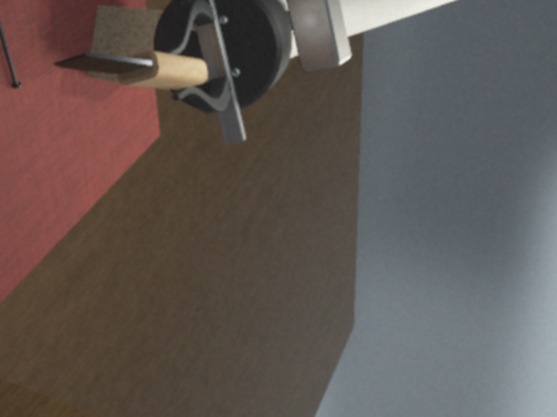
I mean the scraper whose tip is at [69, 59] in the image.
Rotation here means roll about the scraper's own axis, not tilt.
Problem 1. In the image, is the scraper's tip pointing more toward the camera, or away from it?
Toward
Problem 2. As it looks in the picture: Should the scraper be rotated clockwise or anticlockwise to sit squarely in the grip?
Clockwise
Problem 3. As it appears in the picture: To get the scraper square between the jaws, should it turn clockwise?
Yes
